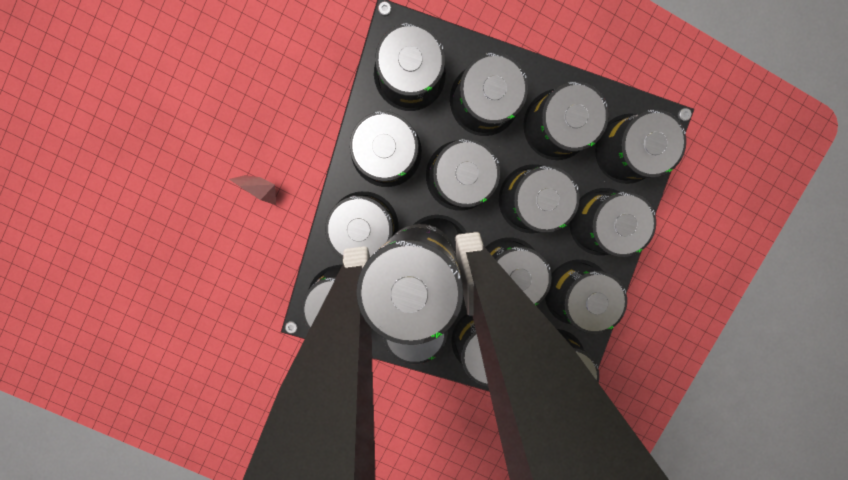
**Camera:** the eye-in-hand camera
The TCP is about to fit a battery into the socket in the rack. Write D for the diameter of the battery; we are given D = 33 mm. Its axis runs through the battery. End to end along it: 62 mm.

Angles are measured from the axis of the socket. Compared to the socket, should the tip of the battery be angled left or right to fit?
Left.
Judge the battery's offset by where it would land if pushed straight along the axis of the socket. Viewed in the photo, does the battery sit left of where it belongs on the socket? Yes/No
Yes
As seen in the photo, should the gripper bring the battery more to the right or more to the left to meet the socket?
It should bring it more to the right.
